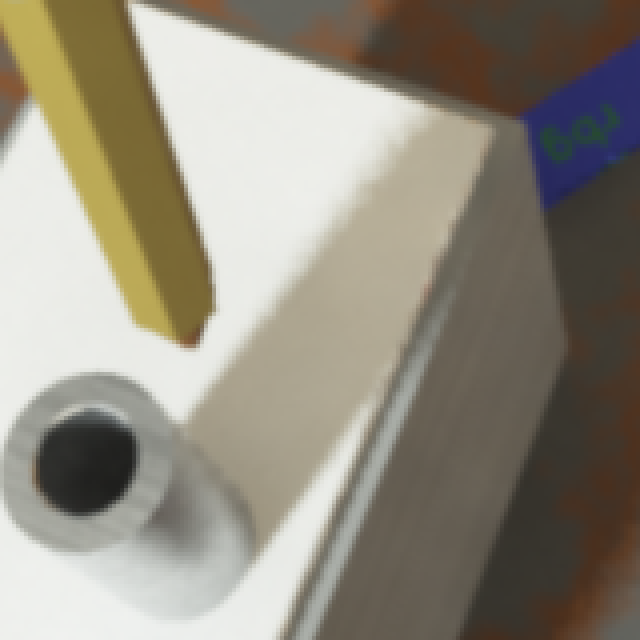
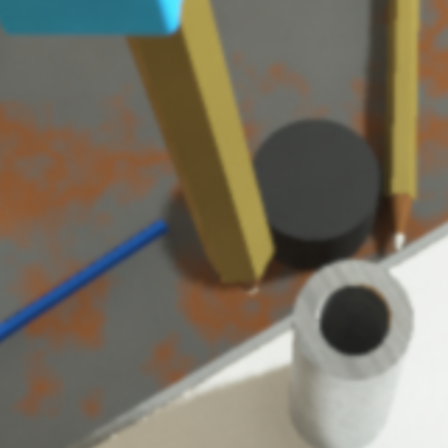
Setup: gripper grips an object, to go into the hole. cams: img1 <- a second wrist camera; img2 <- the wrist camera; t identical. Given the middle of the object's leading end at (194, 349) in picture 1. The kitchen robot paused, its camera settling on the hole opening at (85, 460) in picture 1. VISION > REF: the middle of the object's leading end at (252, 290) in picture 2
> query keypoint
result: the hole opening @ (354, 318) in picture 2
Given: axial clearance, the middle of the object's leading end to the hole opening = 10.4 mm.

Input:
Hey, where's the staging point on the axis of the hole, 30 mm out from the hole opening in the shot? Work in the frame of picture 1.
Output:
(3, 389)

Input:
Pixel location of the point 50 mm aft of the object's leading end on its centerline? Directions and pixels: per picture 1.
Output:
(118, 150)

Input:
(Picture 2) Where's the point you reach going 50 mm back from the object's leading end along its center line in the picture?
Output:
(207, 149)

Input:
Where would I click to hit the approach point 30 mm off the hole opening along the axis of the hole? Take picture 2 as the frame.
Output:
(366, 249)

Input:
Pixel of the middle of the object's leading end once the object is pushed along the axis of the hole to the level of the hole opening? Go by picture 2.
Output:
(252, 313)

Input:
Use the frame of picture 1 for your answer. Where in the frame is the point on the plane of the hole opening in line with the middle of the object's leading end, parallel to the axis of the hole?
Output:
(214, 375)

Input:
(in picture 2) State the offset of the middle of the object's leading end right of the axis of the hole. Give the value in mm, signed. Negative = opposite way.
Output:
-16.1

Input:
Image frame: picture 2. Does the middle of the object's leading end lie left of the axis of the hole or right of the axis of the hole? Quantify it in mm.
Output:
Left, 16.1 mm

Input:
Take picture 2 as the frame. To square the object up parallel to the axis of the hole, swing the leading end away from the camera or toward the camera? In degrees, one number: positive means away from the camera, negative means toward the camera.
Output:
-0.4

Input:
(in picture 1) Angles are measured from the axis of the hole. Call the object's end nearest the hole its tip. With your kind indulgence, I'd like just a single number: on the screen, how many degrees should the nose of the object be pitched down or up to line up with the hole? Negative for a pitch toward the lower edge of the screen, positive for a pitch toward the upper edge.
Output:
+3.6°

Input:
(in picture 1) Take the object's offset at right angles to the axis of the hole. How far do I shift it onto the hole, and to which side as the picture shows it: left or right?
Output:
13.4 mm to the left

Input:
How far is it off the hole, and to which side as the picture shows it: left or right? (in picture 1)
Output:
13.4 mm to the right
